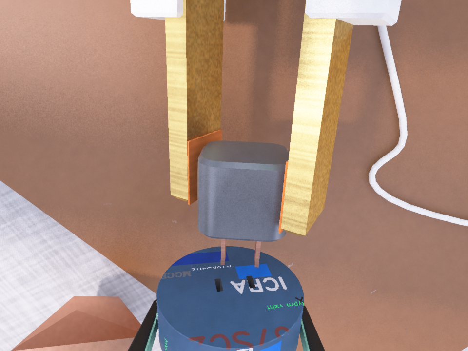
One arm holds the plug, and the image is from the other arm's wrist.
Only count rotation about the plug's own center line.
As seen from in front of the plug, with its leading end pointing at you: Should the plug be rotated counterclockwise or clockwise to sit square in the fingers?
Counterclockwise
